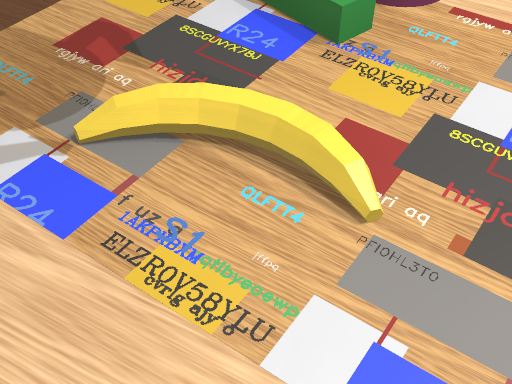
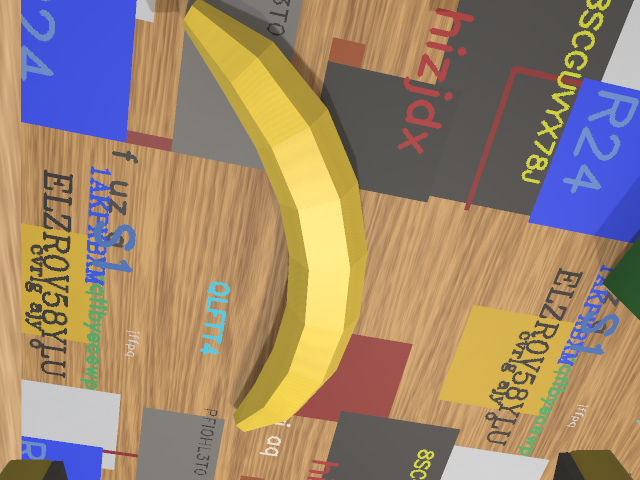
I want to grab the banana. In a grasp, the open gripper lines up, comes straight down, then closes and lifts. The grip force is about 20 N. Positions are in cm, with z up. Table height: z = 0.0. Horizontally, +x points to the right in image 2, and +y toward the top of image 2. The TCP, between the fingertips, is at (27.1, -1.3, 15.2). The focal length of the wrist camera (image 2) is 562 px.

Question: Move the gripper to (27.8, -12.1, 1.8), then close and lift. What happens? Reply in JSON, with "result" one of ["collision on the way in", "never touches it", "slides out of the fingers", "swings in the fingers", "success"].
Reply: {"result": "slides out of the fingers"}
